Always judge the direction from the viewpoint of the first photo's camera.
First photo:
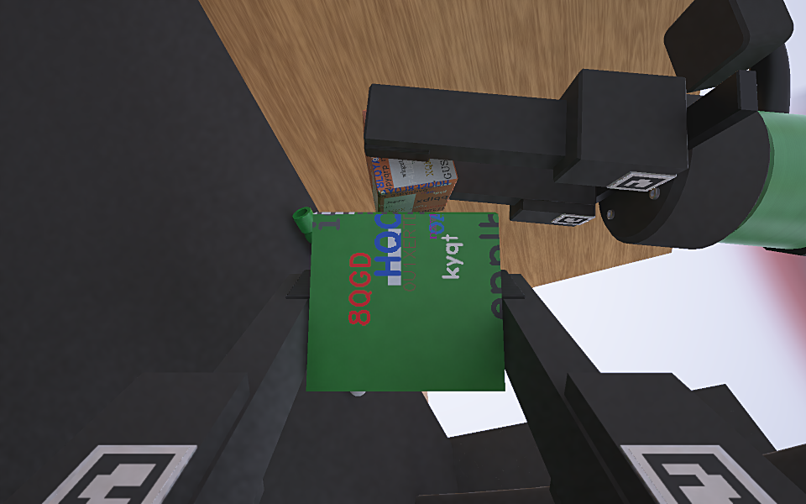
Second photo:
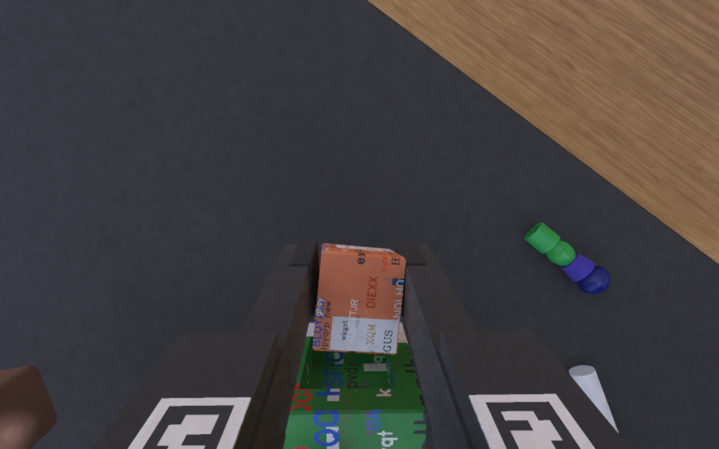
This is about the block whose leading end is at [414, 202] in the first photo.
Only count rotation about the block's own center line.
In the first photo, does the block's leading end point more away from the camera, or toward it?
toward

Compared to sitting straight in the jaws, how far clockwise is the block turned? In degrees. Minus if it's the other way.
5
